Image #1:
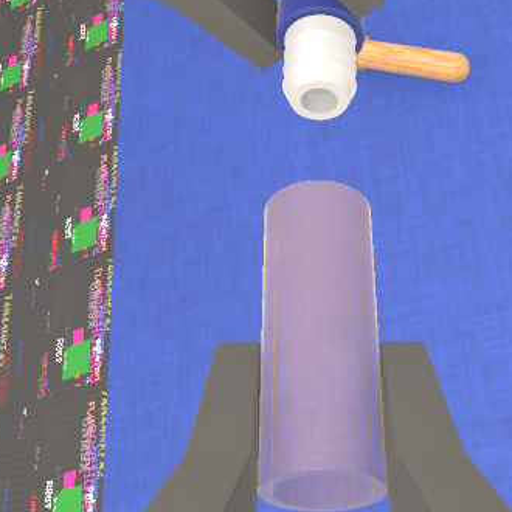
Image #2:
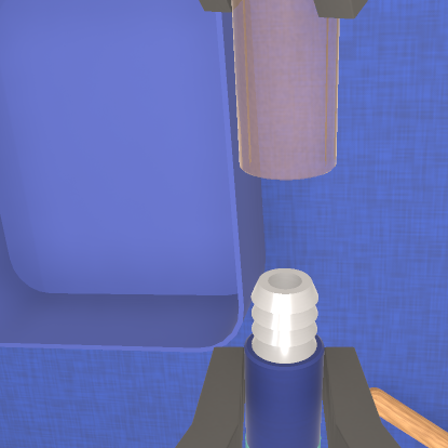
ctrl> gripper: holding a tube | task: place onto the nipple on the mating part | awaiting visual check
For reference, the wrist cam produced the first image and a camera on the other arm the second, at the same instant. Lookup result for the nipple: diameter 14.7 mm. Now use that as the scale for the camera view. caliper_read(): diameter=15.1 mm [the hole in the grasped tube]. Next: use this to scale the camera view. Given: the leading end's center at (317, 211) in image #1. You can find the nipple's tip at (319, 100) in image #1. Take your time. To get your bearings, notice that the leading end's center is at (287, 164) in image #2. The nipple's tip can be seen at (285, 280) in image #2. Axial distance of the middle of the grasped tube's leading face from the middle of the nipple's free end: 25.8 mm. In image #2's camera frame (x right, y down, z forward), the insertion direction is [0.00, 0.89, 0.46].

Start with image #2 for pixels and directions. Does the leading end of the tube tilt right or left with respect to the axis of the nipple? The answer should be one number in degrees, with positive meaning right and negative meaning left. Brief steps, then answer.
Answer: Leading end at (287, 164)
20 mm back along its center line: (286, 58)
If it were straight, that would be at (289, 58)
The difference has a component of 2.8 px left
At about 5.51 px/mm, that's 2.8 / 5.51 = 0.5 mm
Its tail end leans asin(0.5 / 20) = 1° that way, so its leading end points right
Final answer: 1
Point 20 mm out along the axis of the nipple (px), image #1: (318, 183)
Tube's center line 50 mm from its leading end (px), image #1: (322, 492)
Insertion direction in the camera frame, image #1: [0.02, -0.81, 0.59]
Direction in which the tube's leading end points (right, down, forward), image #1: [-0.01, -0.81, 0.59]
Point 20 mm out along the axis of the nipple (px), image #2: (286, 192)
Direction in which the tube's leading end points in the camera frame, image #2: [0.03, 0.89, 0.45]
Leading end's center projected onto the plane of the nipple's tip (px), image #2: (286, 279)
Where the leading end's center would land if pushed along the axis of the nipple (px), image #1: (319, 102)
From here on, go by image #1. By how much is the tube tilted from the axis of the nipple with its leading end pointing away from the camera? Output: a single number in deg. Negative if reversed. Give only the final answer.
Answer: 0
